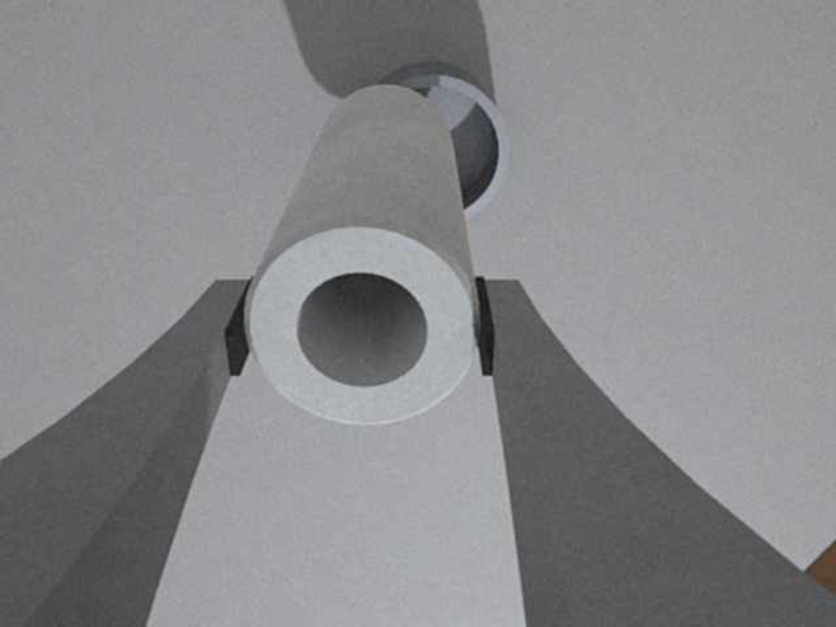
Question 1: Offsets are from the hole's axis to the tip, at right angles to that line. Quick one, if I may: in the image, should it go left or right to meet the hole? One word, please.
right
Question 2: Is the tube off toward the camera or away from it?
toward
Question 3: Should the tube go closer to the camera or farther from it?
Farther
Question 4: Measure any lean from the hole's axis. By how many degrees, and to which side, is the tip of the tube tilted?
2° to the right
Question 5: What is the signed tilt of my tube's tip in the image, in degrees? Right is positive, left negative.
2°
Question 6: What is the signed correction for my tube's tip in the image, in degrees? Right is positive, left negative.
-2°
